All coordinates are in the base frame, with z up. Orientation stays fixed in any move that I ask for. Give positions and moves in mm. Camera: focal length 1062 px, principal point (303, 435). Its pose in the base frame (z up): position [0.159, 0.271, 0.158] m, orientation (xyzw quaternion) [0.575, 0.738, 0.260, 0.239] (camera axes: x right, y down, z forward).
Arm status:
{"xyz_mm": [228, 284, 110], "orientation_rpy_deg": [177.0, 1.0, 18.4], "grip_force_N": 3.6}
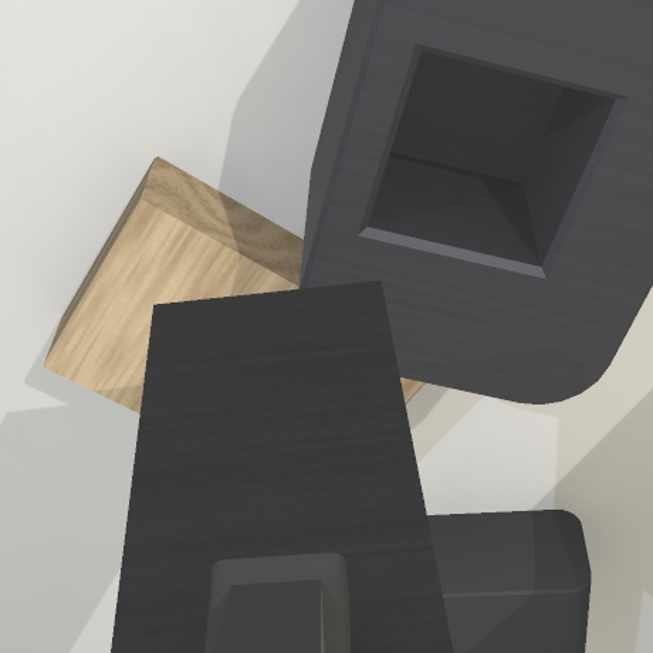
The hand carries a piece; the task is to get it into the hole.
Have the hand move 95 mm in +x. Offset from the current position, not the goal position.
[95, 0, 0]
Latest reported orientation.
[177.0, 1.0, 18.4]
